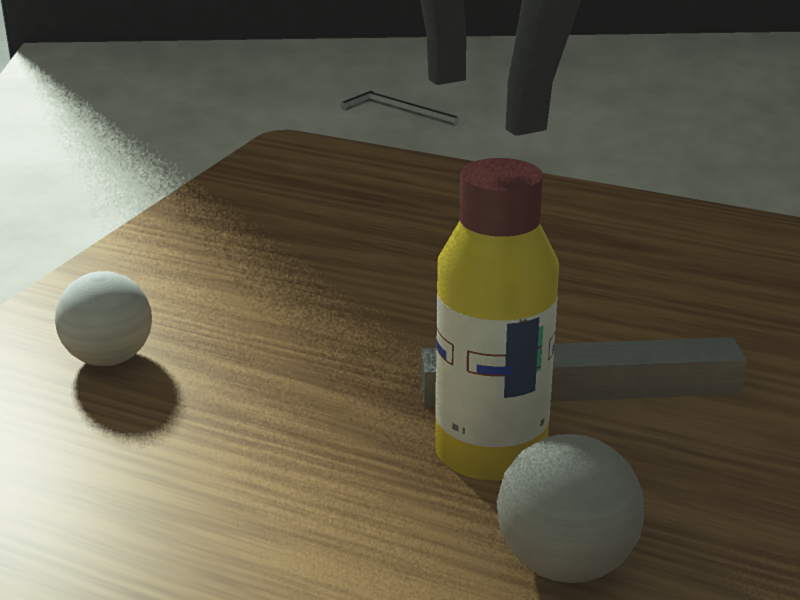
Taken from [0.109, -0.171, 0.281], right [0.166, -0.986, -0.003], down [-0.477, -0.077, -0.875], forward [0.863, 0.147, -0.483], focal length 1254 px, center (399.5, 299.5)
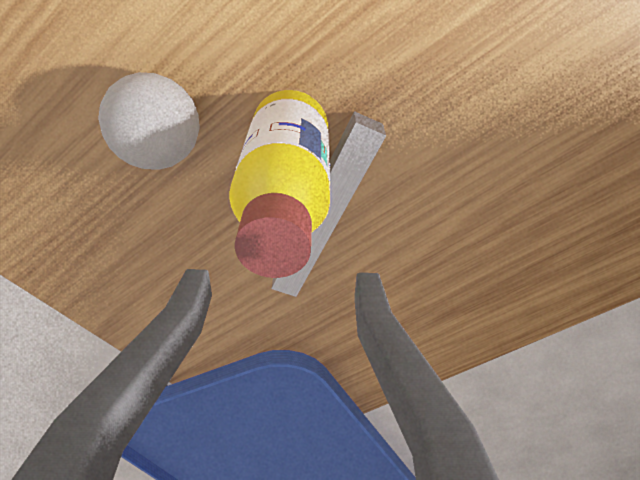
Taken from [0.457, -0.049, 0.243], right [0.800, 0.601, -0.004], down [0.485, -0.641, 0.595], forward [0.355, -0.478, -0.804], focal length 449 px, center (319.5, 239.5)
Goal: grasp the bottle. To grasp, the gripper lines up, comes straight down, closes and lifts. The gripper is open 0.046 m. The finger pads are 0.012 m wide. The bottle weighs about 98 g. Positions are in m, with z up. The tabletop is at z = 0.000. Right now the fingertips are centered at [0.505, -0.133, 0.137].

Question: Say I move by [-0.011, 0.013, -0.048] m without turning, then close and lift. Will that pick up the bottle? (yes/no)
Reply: no
